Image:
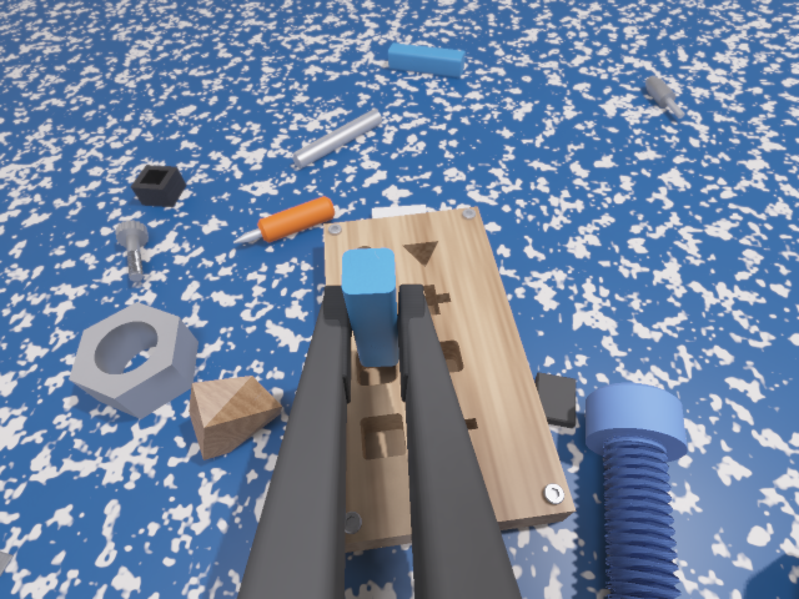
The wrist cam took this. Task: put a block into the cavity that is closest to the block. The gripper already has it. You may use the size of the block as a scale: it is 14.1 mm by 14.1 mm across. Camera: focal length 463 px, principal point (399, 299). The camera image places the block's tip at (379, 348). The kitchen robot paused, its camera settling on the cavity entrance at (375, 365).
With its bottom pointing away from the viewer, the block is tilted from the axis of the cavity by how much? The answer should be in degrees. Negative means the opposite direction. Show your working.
If it were straight, the block would be seen about 30° from end-on
It's seen about 23° from end-on
Its rear end leans 30 - 23 = 7° toward the viewer, so its bottom points away from the viewer
So: 7
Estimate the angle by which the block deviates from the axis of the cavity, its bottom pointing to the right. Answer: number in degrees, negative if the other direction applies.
0
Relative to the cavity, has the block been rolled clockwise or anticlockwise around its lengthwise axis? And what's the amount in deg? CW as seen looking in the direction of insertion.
5° clockwise
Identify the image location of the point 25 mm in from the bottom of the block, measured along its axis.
(375, 317)
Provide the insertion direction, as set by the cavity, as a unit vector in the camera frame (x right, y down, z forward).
[0.04, 0.59, 0.81]
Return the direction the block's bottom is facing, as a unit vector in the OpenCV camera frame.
[0.02, 0.48, 0.88]
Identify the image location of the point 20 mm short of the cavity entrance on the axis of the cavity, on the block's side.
(371, 338)
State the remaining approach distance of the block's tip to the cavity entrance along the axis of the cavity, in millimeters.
11.6 mm
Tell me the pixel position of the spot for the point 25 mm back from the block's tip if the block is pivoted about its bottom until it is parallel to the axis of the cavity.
(373, 309)
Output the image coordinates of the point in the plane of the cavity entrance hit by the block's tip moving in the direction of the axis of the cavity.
(381, 363)
